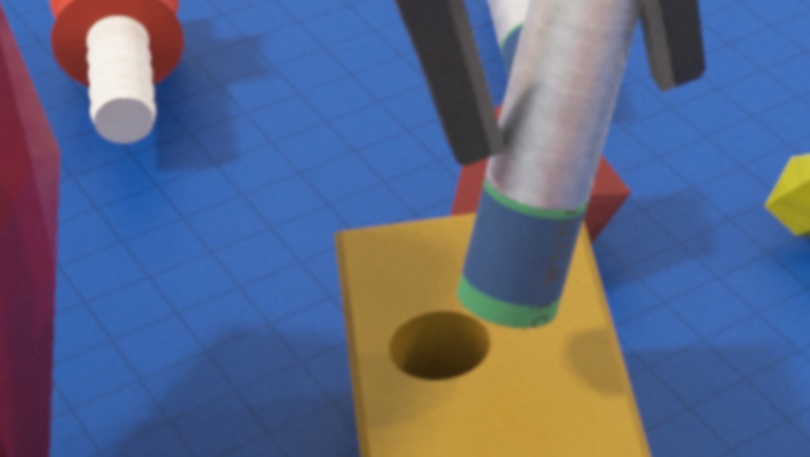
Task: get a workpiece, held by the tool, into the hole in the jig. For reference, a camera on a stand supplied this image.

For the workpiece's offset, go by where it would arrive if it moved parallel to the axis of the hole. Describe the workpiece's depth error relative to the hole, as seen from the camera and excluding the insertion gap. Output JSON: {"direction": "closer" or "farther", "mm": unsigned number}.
{"direction": "closer", "mm": 6.1}
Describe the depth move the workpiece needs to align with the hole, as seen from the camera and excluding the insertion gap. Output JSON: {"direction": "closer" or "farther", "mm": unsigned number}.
{"direction": "farther", "mm": 6.1}
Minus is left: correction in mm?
-9.9 mm
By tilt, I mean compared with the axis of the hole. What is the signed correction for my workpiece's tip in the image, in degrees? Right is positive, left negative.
17°
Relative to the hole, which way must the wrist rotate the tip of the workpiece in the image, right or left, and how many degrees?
Right, 17 degrees
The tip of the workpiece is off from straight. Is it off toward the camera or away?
toward
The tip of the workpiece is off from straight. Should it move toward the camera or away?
away
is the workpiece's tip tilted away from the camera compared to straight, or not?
no
